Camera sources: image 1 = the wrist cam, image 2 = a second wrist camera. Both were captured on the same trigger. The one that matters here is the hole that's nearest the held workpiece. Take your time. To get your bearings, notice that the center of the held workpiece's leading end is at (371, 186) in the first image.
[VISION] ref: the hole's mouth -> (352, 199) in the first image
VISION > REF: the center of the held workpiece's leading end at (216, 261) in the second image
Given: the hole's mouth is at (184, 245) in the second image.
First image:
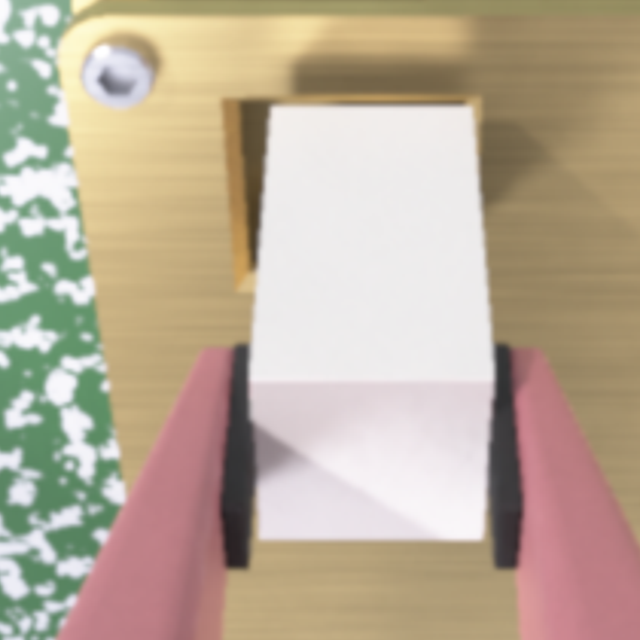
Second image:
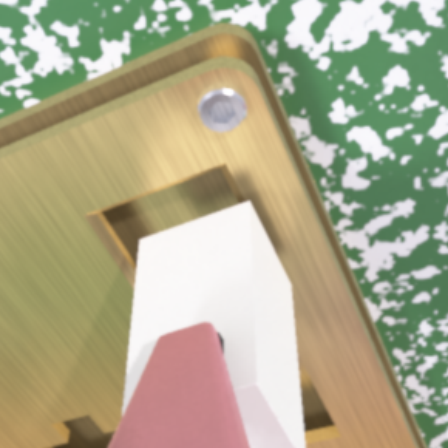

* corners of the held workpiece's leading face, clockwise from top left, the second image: (139, 239), (249, 200), (290, 283), (188, 315)

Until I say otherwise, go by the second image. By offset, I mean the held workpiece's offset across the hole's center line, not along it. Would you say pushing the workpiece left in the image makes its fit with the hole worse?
No

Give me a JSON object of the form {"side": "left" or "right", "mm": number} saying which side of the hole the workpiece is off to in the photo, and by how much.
{"side": "right", "mm": 5.2}
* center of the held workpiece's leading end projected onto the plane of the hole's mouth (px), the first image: (371, 159)
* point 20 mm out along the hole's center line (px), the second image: (180, 334)
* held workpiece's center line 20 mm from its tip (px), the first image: (371, 328)
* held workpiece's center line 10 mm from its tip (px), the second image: (216, 305)

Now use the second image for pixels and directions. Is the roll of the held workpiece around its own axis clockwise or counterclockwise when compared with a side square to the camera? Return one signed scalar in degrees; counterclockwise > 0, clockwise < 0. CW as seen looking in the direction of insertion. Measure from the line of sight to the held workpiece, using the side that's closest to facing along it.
23
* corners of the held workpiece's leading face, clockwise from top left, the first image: (271, 106), (472, 106), (464, 260), (278, 260)
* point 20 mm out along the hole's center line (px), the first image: (351, 338)
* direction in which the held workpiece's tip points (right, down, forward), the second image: [0.08, -0.73, 0.68]
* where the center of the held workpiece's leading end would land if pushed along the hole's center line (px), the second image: (216, 244)
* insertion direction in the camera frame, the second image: [0.08, -0.74, 0.67]
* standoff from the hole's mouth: 4.2 mm

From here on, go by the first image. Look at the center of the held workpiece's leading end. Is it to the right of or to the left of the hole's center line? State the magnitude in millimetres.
1.9 mm right
